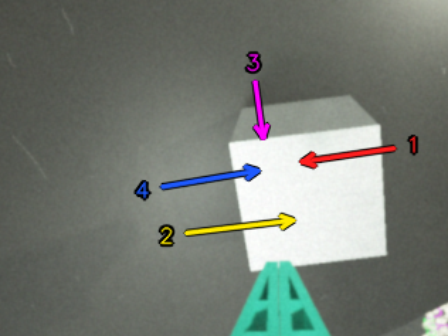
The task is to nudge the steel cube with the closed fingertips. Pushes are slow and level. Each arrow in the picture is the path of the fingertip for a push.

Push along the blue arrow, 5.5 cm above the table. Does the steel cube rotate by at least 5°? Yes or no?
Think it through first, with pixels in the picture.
The push goes from (162, 186) to (257, 170).
In the picture, it goes mostly right.
The center of mass is at (305, 173). Projected to the push's height, it's at (309, 192).
The push's line passes above the center of mass.
Pushing right, above the center of mass, turns it clockwise.
Answer: Yes
